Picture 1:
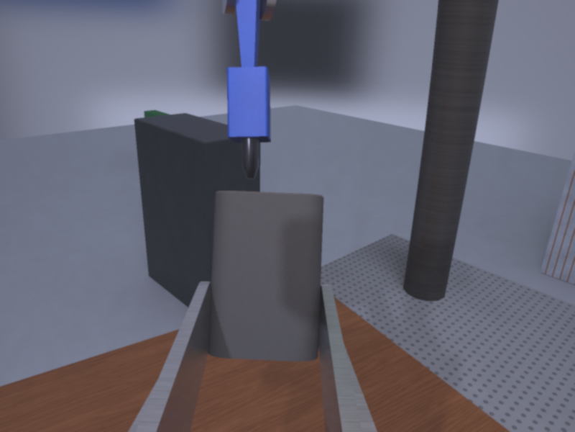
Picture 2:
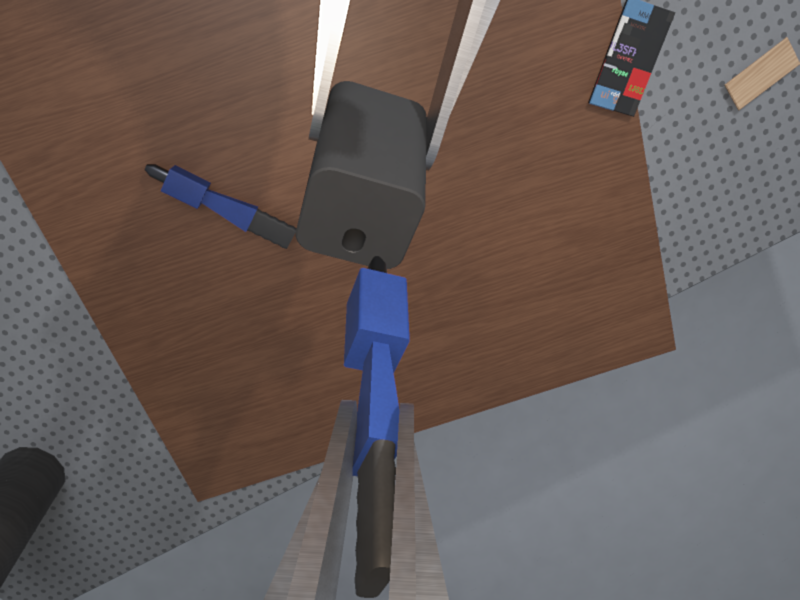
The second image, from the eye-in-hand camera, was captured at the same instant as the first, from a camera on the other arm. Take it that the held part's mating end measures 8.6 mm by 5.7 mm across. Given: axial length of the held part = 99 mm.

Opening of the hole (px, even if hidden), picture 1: (271, 197)
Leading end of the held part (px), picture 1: (250, 178)
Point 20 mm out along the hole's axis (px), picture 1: (273, 143)
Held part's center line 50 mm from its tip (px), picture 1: (248, 40)
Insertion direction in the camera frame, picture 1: [-0.04, 1.00, -0.03]
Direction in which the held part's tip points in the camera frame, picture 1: [0.01, 1.00, 0.02]
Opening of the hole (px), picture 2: (353, 240)
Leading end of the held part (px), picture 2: (376, 260)
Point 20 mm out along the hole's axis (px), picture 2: (347, 285)
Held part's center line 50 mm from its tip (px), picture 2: (376, 388)
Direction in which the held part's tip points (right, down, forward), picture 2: [-0.03, -0.69, 0.72]
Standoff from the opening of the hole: 0.67 cm
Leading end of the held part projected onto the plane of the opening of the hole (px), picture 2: (377, 246)
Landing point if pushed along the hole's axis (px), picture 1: (249, 196)

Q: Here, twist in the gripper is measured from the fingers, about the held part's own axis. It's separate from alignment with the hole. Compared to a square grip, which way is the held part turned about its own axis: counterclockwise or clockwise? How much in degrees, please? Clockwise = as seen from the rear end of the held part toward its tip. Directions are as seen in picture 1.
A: Clockwise, 17°

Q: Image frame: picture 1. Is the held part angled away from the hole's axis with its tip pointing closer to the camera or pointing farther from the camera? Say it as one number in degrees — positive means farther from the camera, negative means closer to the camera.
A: 3

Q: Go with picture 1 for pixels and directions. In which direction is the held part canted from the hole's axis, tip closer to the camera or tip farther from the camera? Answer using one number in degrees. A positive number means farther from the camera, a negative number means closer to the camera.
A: 3
